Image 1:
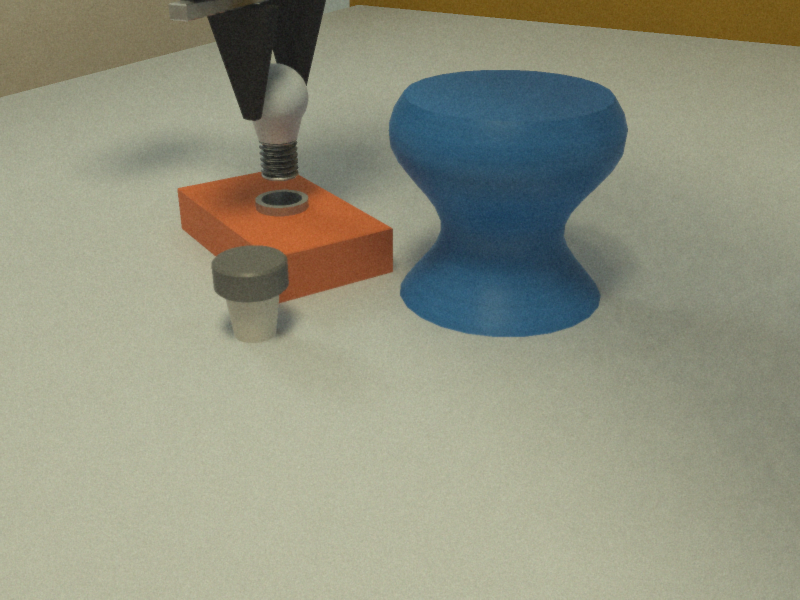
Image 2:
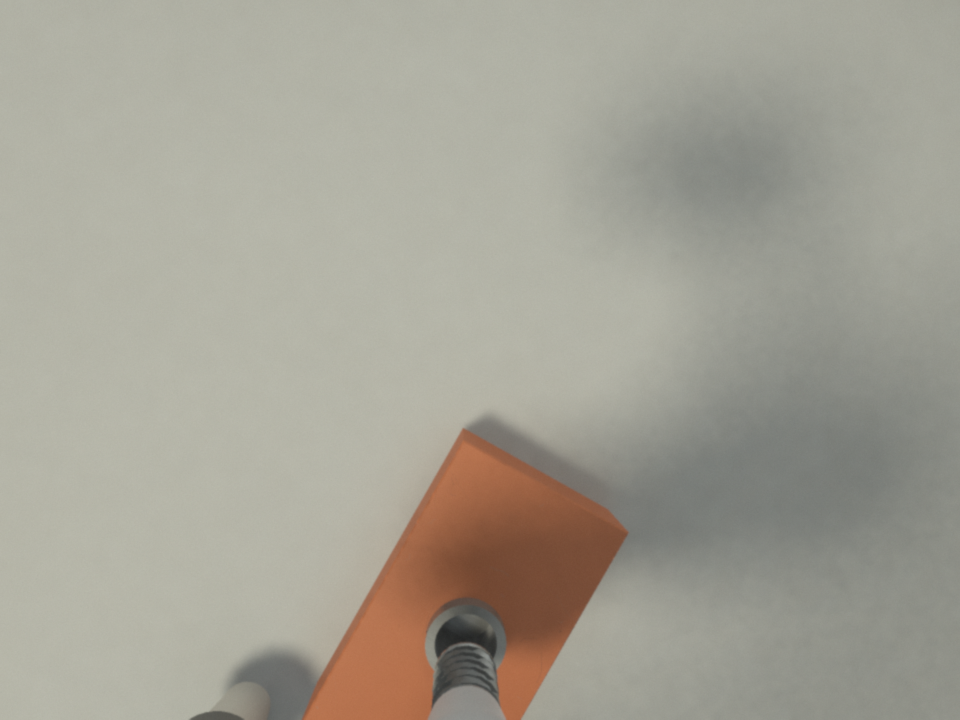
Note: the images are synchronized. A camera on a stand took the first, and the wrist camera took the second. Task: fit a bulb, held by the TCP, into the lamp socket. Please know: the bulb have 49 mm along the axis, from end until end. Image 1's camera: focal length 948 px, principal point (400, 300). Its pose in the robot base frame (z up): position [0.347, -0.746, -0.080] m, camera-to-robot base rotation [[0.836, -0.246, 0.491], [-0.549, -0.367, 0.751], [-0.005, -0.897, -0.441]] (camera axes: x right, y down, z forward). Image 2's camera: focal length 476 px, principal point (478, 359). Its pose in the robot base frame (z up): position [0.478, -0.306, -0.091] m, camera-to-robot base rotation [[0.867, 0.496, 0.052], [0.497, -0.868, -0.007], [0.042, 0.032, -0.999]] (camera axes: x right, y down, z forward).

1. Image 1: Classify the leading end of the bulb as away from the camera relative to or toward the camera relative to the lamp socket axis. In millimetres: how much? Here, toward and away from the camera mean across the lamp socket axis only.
0.3 mm toward
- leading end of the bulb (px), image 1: (280, 175)
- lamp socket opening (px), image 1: (281, 198)
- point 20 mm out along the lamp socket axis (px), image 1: (279, 155)
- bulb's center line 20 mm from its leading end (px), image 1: (277, 131)
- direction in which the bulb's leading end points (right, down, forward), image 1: [0.00, 0.90, 0.45]
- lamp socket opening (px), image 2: (465, 644)
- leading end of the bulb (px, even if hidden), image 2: (465, 670)
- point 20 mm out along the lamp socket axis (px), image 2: (467, 695)
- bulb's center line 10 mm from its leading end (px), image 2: (465, 698)
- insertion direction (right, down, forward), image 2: [-0.04, -0.03, 1.00]
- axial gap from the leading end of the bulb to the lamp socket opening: 11.0 mm
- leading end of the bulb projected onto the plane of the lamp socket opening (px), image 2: (464, 645)
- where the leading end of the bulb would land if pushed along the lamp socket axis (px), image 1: (281, 198)
